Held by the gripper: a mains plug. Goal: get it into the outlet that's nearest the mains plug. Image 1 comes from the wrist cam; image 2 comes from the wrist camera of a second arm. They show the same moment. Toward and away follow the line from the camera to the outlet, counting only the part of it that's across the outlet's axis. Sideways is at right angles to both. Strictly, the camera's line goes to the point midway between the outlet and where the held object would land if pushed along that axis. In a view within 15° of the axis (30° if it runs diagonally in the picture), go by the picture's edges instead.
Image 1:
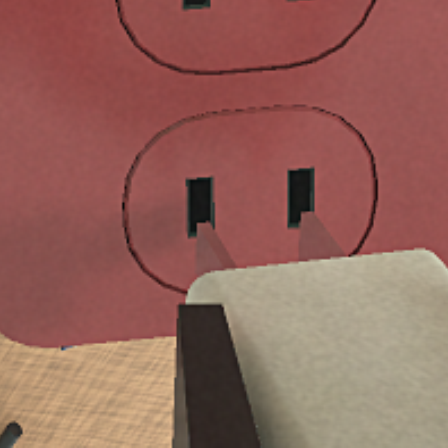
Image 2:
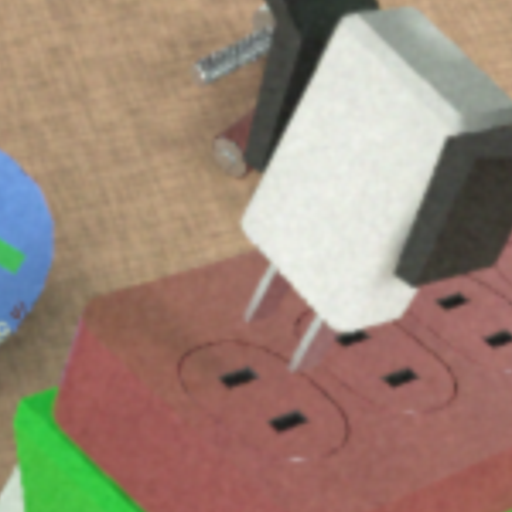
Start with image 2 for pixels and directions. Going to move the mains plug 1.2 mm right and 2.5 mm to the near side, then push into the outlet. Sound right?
Not yet. Swing the mains plug's back end 5° left and 3° to the far side, pivoting on its tip. Turn it 3° counterclockwise, as seen from its back end. Then make that move, and slide it straight in.
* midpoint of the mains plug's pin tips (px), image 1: (253, 239)
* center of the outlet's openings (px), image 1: (250, 202)
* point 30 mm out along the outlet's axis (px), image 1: (322, 354)
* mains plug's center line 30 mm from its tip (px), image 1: (362, 406)
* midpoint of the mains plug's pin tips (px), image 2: (279, 343)
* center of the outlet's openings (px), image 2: (263, 398)
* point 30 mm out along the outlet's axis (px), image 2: (321, 260)
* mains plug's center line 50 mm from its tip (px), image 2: (408, 109)
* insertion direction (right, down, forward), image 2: [-0.25, 0.72, 0.65]
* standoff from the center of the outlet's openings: 10.4 mm
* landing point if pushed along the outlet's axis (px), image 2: (260, 388)
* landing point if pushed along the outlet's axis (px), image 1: (232, 193)
